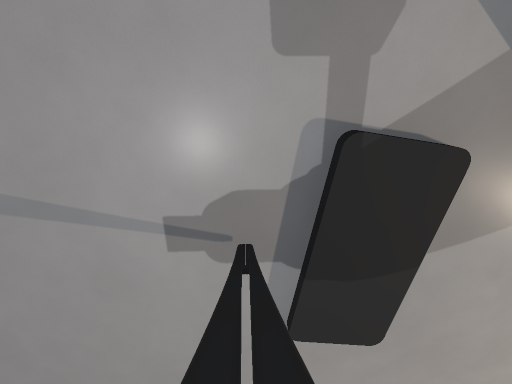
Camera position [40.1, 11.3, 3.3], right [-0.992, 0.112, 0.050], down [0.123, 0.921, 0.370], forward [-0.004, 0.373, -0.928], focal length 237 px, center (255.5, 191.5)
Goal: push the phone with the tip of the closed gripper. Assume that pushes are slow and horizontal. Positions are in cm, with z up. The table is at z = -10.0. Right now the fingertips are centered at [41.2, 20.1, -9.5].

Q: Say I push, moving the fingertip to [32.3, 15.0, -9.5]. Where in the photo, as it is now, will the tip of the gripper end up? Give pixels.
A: [391, 149]

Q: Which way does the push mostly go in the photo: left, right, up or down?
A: right

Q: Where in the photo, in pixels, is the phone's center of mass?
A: [363, 256]

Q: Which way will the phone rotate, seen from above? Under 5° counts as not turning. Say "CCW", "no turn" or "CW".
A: CW

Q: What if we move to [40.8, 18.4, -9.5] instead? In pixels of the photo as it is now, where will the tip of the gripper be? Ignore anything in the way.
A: [247, 221]

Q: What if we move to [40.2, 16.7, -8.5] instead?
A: [255, 202]
